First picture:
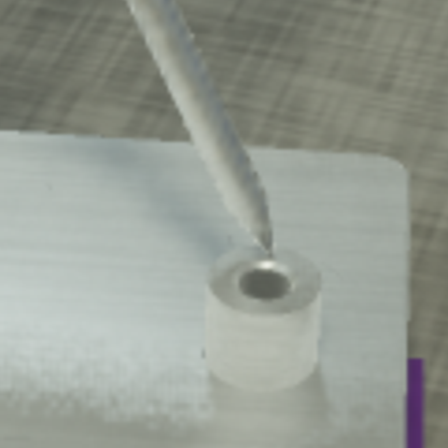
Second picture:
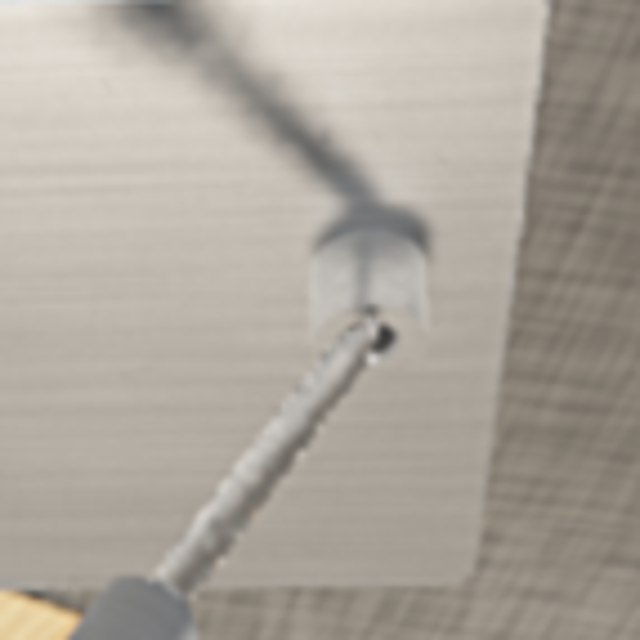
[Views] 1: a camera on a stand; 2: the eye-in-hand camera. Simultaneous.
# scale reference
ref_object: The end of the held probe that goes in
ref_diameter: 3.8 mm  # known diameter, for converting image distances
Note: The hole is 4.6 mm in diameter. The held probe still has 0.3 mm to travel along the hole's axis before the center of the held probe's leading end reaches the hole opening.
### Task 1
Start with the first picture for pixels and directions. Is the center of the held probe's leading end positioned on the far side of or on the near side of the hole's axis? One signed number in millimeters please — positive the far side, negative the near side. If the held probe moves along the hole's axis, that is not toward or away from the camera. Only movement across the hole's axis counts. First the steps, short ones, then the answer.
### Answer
The first picture: tip at [272, 254], hole at [264, 280]
The second picture: tip at [376, 319], hole at [369, 343]
Let g be the gap along the axis, d the offset away from the first picture's camera, and s the offset to the right in the first picture
s ≈ 0.5 mm
In the first picture it looks 2.3 mm out along the axis: 0.79 g + 0.61 d = 2.3
In the second picture it looks -2.0 mm out along the axis: 0.77 g - 0.64 d + 0.02 s = -2.0
Solving: g = 0.3 mm, d = 3.4 mm
Final answer: 3.4
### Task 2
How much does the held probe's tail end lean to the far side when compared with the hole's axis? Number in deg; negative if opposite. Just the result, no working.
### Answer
13
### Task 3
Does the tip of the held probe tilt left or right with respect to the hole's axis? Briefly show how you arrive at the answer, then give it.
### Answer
Tip at [272, 254]
20 mm back along its center line: [178, 58]
If it were straight, that would be at [282, 62]
The difference has a component of 105.8 px left
At about 11.81 px/mm, that's 105.8 / 11.81 = 9.0 mm
Its tail end leans asin(9.0 / 20) = 27° that way, so its tip points right
Final answer: Right
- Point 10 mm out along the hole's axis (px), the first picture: [269, 187]
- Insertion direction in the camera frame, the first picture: [-0.02, 0.74, 0.68]
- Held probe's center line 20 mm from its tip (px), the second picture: [271, 457]
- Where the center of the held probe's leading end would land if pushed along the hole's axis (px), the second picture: [376, 317]
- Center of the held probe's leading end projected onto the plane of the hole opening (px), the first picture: [271, 256]
